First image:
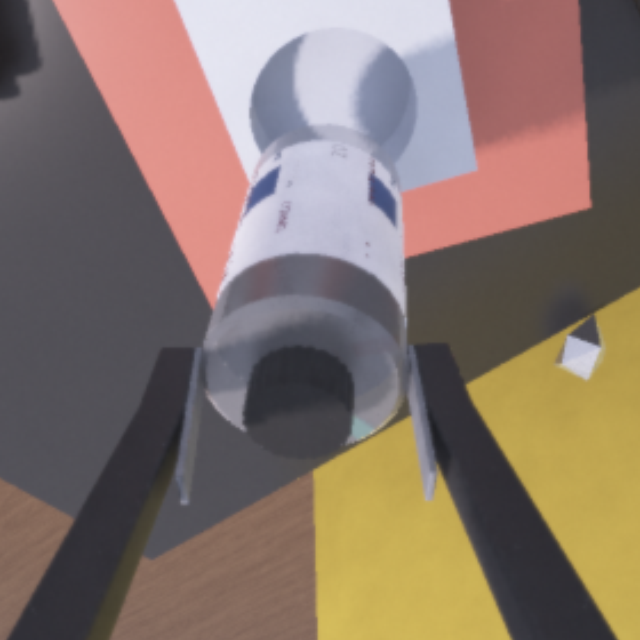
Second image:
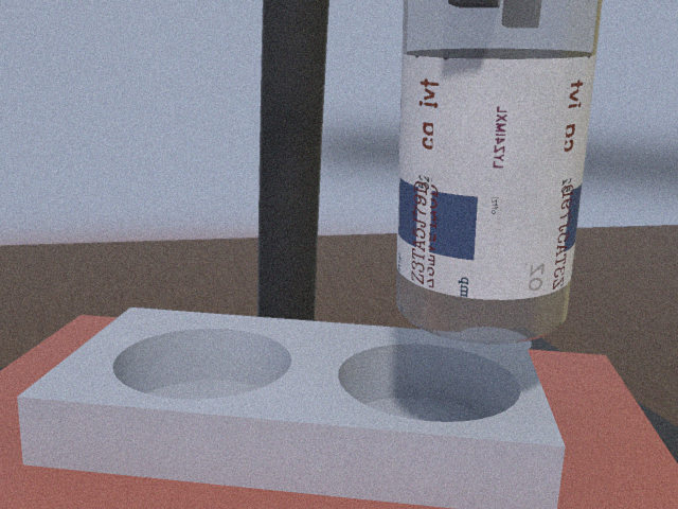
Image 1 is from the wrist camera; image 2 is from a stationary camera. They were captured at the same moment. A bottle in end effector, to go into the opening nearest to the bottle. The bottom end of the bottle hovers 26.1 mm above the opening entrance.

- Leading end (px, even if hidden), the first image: [325, 193]
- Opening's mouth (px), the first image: [333, 116]
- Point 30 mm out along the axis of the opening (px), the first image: [337, 156]
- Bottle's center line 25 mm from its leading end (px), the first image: [320, 235]
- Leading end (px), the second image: [479, 309]
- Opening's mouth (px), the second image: [428, 378]
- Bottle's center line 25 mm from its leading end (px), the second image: [484, 227]
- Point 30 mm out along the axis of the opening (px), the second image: [434, 286]
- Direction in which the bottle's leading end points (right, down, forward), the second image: [0.01, 0.94, 0.33]
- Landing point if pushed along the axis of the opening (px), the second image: [471, 391]
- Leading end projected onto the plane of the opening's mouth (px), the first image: [323, 156]
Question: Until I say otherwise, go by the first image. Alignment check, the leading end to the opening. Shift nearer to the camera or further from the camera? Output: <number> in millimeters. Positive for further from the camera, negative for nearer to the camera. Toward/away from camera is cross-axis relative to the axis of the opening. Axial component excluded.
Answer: -14
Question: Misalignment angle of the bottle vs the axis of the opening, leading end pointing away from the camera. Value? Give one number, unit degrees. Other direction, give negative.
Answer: 1
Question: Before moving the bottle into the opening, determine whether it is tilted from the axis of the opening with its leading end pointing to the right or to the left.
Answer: Right
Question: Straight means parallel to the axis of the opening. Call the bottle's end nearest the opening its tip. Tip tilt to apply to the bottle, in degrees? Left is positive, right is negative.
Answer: +5°
